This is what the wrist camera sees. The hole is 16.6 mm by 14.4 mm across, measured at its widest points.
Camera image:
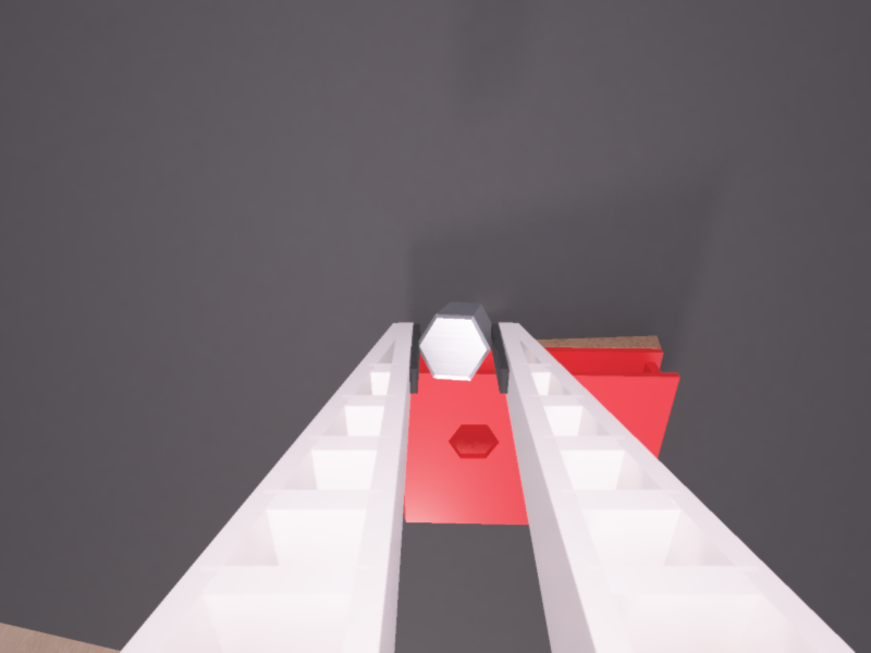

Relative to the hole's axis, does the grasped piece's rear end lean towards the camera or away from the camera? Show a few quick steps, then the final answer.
Tip at (465, 328)
20 mm back along its center line: (457, 340)
If it were straight, that would be at (467, 369)
The difference has a component of 25.6 px towards the camera
At about 3.61 px/mm, that's 25.6 / 3.61 = 7.1 mm
Its rear end leans asin(7.1 / 20) = 21° that way, so its tip points away from the camera
Answer: towards

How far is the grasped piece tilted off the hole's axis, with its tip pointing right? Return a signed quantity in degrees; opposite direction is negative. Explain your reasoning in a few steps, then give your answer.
Tip at (465, 328)
20 mm back along its center line: (457, 340)
If it were straight, that would be at (467, 369)
The difference has a component of 8.2 px left
At about 4.26 px/mm, that's 8.2 / 4.26 = 1.9 mm
Its rear end leans asin(1.9 / 20) = 5° that way, so its tip points right
Answer: 5

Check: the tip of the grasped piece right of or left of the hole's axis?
left

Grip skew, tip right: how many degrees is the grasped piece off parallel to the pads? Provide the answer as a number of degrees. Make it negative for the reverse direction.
9

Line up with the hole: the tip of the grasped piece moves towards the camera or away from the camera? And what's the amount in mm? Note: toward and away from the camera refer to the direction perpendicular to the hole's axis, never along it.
45.2 mm away

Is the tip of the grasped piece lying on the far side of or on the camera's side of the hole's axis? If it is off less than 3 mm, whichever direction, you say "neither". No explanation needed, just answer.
camera's side

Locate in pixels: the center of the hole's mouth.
(473, 441)

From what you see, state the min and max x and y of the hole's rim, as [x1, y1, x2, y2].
[449, 424, 498, 458]

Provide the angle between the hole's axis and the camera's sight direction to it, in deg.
42

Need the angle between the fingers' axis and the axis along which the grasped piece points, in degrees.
21

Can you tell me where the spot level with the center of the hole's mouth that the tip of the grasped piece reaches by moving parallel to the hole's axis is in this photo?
(464, 318)
